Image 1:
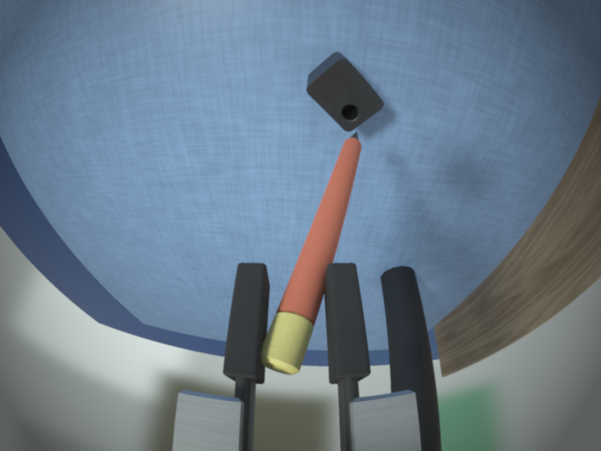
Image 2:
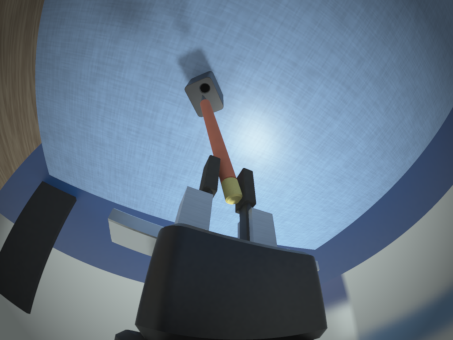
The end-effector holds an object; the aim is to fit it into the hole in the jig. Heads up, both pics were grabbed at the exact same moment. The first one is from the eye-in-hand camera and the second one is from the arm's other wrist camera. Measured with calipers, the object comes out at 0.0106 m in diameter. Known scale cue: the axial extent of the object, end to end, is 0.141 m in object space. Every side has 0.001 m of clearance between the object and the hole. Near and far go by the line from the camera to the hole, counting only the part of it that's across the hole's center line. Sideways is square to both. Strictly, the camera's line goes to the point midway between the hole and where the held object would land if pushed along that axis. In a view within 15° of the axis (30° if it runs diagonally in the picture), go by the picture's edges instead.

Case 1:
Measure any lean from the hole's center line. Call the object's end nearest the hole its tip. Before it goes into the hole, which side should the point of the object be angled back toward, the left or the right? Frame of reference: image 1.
It should be angled back toward the left.
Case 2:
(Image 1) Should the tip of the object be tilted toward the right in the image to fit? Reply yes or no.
no
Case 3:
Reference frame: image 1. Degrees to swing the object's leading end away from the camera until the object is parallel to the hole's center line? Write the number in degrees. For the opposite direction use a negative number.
-7.9
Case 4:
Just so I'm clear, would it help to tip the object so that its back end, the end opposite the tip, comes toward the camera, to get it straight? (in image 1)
No
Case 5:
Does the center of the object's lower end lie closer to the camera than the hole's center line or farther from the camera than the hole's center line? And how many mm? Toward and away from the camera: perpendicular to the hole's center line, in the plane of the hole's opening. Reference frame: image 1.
Farther, 1 mm
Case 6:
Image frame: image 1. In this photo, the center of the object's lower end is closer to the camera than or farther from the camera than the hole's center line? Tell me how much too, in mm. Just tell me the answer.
Farther, 1 mm
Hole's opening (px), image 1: [350, 113]
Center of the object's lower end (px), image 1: [356, 132]
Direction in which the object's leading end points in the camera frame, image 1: [0.30, -0.66, 0.68]
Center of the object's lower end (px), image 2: [202, 95]
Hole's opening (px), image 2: [204, 88]
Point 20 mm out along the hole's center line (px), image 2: [203, 92]
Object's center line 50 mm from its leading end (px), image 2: [209, 117]
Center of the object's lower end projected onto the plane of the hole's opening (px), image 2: [204, 87]
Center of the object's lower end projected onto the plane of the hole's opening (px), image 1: [350, 114]
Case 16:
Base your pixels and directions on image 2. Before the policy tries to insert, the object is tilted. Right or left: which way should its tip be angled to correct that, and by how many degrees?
Right, 14.0 degrees
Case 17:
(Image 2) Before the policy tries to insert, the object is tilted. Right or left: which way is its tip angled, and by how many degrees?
Left, 14.0 degrees
